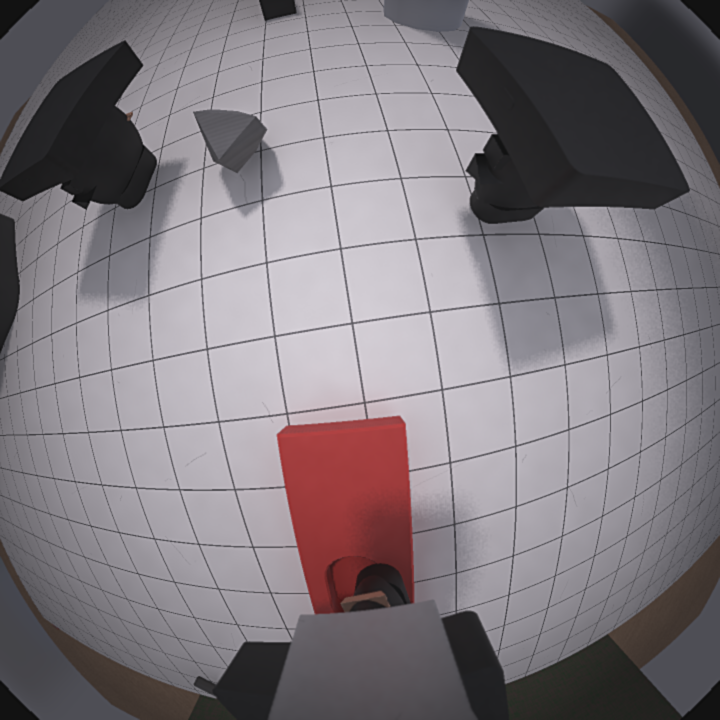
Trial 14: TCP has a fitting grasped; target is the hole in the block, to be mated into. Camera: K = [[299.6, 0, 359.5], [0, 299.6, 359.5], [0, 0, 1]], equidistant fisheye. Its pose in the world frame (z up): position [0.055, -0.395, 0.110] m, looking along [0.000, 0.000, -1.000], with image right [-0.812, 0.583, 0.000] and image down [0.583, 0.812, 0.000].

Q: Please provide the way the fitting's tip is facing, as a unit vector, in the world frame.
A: [0.03, 0.15, -0.99]
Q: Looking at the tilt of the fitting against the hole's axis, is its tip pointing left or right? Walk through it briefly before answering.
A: Tip at (385, 595)
10 mm back along its center line: (385, 612)
If it were straight, that would be at (387, 614)
The difference has a component of 1.9 px left
At about 3.16 px/mm, that's 1.9 / 3.16 = 0.6 mm
Its rear end leans asin(0.6 / 10) = 3° that way, so its tip points right
Answer: right
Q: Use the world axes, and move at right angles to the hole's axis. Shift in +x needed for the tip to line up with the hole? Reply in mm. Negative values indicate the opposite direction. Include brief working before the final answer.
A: Move right ≈ -10.0 mm, along [-0.84, 0.55, 0.00]
Move away from the camera ≈ 0.0 mm, along [0.55, 0.84, 0.00]
x: -10.0 × -0.84 + 0.0 × 0.55 = 8.4 mm
Answer: 8.4
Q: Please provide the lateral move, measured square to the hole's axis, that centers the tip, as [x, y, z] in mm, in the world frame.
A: [8.3, -5.5, 0.0]
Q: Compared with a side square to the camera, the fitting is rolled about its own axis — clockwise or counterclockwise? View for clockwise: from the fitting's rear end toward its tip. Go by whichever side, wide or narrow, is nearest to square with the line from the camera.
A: counterclockwise
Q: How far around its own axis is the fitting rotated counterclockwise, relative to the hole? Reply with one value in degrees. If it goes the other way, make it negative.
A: 11
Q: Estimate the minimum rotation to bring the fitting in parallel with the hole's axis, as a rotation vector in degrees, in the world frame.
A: [-9, 2, 0]
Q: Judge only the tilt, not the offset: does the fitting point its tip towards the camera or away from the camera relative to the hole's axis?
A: away
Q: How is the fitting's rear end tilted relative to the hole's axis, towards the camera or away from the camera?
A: towards
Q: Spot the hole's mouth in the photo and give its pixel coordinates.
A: (356, 592)
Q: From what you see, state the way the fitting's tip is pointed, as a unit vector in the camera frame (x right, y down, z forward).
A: [0.07, 0.14, 0.99]
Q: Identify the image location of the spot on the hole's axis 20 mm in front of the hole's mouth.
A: (355, 633)
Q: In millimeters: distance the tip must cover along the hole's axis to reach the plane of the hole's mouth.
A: 2.4 mm
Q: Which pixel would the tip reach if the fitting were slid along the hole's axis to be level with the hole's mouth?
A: (384, 590)
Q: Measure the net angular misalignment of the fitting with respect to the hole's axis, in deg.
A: 9°
